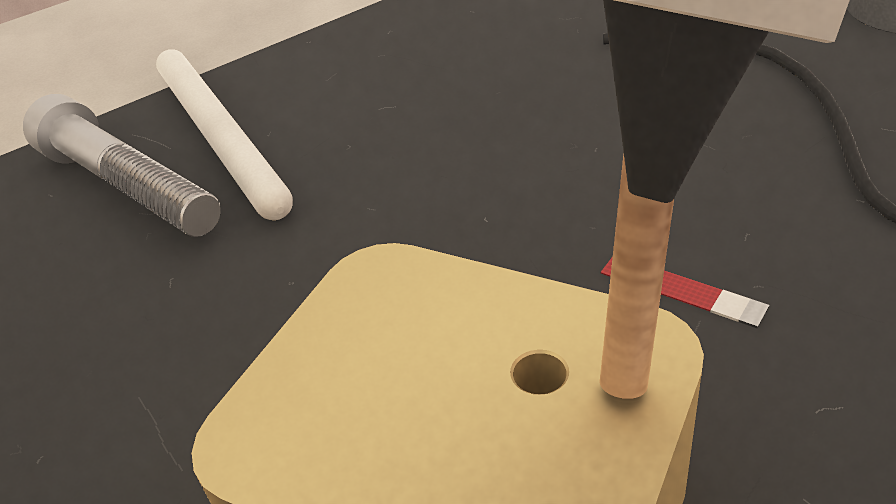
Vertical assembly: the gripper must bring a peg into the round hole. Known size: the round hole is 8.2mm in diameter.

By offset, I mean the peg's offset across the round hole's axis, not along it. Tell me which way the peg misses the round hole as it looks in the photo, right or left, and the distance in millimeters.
Right, 12.4 millimeters
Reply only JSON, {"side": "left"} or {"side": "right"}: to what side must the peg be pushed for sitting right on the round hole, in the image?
{"side": "left"}
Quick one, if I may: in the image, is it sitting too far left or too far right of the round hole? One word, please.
right
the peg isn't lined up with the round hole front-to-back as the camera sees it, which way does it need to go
back, away from the camera
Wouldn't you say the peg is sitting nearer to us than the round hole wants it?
Yes
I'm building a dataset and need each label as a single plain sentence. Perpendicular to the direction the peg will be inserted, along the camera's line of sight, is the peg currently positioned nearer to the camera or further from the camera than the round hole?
It is positioned nearer to the camera.
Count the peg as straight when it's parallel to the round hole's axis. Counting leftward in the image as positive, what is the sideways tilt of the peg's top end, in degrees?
-5°
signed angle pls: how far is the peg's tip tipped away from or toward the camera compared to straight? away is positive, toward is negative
-13°
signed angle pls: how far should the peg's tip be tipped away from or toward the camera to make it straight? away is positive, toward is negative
+13°
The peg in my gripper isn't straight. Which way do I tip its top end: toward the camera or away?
Toward the camera.
